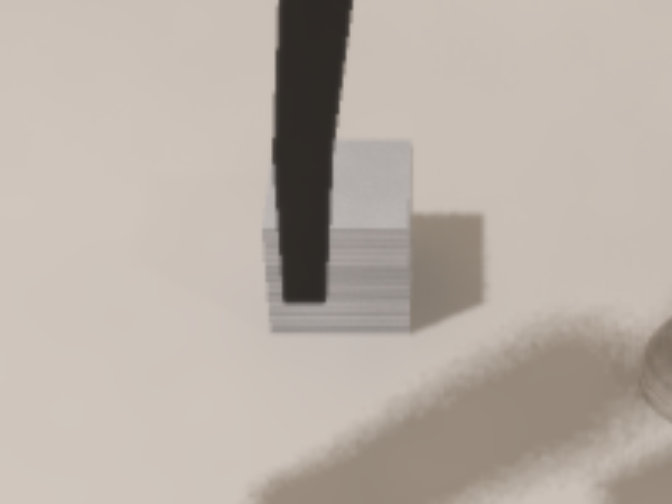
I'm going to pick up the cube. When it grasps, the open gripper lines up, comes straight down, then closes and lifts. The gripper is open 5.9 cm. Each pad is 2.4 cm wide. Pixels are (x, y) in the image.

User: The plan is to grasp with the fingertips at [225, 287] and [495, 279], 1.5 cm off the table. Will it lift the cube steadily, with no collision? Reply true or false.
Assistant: true
